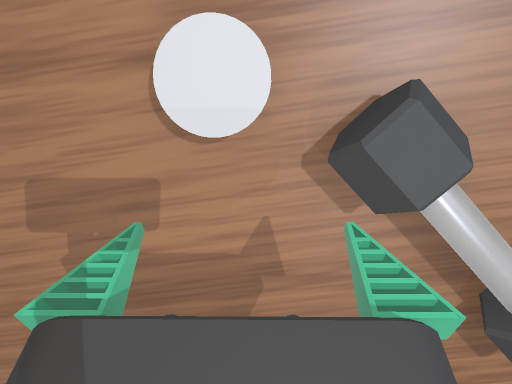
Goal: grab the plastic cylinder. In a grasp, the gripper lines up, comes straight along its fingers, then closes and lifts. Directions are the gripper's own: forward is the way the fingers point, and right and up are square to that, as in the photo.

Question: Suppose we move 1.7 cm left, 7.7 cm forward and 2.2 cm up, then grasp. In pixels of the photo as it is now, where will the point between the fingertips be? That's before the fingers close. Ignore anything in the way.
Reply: [216, 91]

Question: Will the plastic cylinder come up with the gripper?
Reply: No.

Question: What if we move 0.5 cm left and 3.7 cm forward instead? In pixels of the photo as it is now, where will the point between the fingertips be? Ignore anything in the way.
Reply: [236, 169]

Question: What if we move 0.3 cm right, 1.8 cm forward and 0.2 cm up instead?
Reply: [251, 192]

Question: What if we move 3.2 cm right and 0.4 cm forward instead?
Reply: [317, 218]

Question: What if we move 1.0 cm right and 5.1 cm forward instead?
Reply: [267, 151]

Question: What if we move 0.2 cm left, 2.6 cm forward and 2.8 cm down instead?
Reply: [244, 221]

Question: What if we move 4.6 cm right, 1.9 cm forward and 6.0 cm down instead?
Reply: [329, 267]

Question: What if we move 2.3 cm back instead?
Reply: [240, 272]
